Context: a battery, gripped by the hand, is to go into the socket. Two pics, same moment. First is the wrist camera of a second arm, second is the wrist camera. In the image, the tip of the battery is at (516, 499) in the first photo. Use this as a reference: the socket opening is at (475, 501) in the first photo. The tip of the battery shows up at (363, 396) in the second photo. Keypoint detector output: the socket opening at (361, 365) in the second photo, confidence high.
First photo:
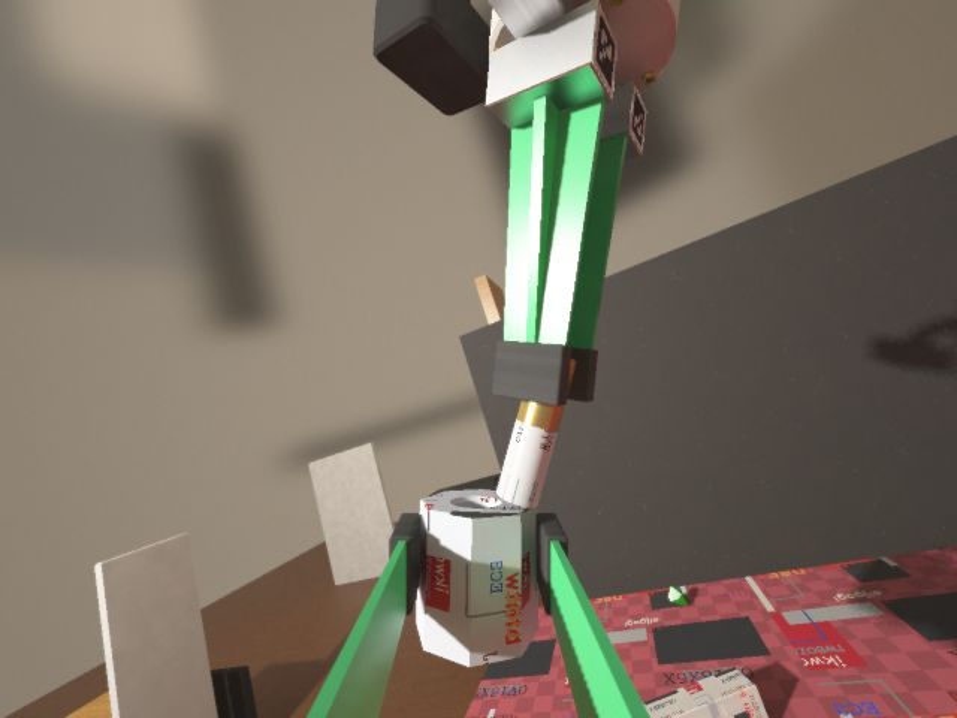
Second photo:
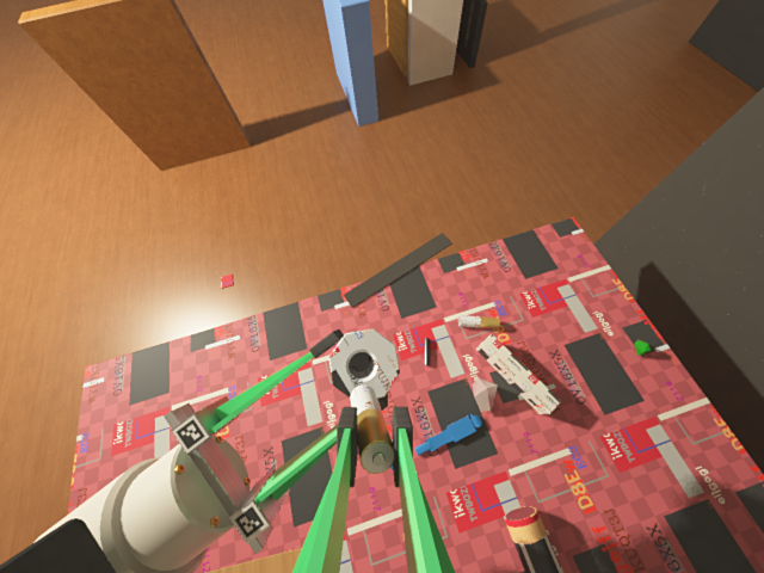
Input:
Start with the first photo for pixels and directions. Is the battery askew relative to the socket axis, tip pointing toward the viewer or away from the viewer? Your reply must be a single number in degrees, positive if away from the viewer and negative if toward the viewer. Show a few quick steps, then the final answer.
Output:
If it were straight, the battery would be seen about 78° from end-on
It's seen about 74° from end-on
Its rear end leans 78 - 74 = 4° toward the viewer, so its tip points away from the viewer
Answer: 4
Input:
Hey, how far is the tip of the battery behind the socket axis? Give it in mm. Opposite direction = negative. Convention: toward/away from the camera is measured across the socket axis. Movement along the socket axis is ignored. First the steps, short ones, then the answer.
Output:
Tip at (516, 499), socket at (475, 501)
Gap along the axis ≈ 3.1 mm
Pushed straight in, it lands at (516, 509)
Its miss has a component of 6.3 px toward the viewer
Scale that way ≈ 0.71 px/mm
Offset = 6.3 / 0.71 = 8.9 mm
Answer: -8.9
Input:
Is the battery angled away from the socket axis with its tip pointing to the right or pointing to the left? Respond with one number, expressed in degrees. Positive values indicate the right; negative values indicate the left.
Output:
-15
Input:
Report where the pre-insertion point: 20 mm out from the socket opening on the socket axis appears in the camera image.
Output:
(476, 444)
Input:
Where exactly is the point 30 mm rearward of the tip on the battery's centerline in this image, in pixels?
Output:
(540, 412)
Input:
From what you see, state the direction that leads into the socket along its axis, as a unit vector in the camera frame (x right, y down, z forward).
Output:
[-0.01, 0.99, -0.15]
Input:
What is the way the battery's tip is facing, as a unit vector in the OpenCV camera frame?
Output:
[-0.27, 0.96, -0.04]
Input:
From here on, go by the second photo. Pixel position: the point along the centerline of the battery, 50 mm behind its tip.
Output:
(378, 457)
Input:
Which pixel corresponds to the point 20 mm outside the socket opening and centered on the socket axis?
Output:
(363, 369)
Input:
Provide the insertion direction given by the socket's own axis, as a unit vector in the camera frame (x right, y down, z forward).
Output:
[-0.10, 0.16, 0.98]
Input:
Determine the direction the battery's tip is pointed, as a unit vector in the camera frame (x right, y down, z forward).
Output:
[-0.18, -0.11, 0.98]
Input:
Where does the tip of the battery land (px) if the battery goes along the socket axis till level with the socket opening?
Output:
(362, 395)
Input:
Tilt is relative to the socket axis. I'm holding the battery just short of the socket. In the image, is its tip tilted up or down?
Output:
Up
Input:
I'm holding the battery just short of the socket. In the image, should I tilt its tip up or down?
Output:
Down
